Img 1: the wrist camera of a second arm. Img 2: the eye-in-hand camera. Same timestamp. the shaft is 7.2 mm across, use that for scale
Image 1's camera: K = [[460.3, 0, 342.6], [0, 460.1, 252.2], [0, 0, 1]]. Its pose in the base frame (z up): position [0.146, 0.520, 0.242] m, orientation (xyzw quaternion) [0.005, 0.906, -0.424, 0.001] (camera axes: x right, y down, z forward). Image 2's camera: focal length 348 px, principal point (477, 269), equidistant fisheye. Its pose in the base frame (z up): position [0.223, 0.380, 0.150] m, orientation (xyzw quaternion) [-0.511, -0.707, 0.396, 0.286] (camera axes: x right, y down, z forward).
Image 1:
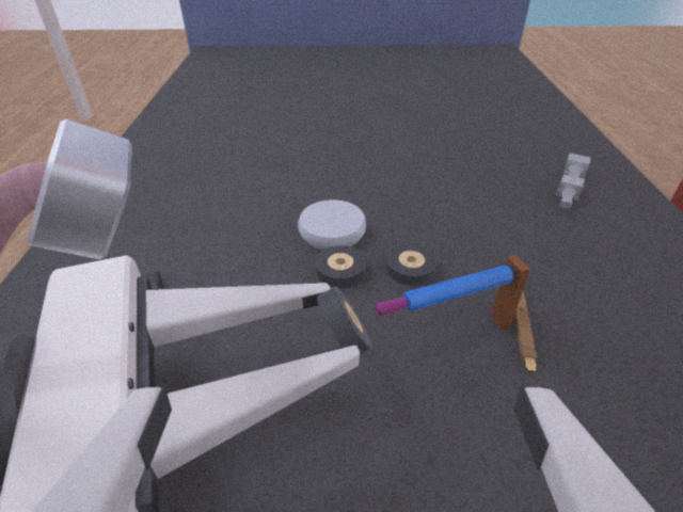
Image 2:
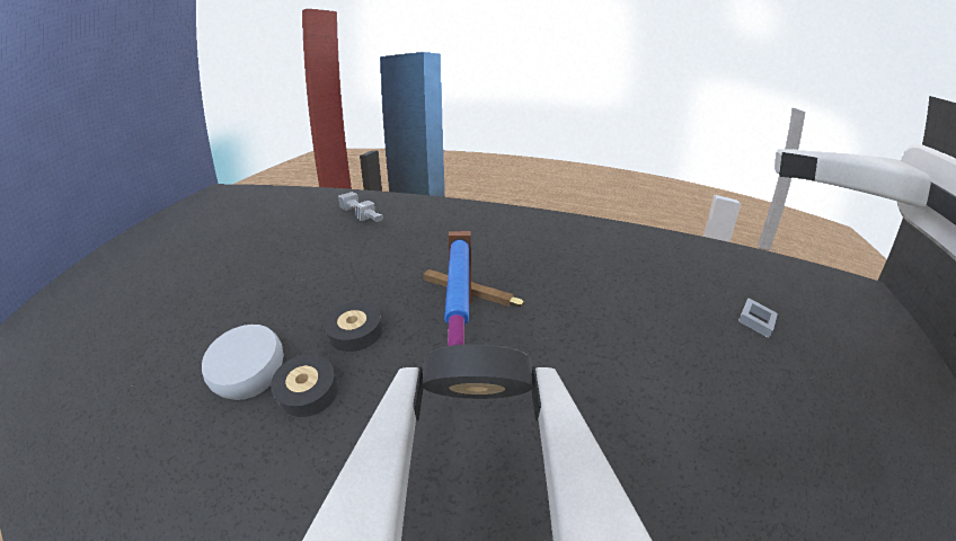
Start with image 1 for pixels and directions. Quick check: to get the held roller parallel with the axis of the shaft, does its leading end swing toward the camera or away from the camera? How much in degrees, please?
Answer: Away, 23°
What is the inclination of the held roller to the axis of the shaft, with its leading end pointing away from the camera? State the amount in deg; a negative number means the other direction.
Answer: -23
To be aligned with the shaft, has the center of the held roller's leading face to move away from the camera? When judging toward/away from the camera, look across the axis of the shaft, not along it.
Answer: Yes
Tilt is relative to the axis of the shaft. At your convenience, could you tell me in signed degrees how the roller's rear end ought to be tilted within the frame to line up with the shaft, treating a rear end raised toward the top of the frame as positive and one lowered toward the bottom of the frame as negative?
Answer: +15°
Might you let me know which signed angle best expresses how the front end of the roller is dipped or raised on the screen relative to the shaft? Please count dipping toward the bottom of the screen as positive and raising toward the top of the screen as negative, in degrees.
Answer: -15°
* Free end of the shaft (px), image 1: (376, 310)
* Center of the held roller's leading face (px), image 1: (353, 316)
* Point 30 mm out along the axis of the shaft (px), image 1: (327, 324)
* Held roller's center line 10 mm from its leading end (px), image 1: (337, 326)
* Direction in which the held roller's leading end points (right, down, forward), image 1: [0.85, -0.53, -0.08]
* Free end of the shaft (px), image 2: (455, 348)
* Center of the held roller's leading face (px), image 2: (477, 360)
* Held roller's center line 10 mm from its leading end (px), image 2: (477, 387)
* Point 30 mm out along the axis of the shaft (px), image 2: (453, 405)
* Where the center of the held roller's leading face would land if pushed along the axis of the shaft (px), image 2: (476, 329)
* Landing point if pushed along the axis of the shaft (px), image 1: (383, 308)
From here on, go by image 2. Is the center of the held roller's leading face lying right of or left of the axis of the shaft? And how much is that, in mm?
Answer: Right, 8.5 mm
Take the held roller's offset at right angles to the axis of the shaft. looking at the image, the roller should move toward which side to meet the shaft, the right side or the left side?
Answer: the left side
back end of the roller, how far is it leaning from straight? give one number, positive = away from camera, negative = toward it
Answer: +27°
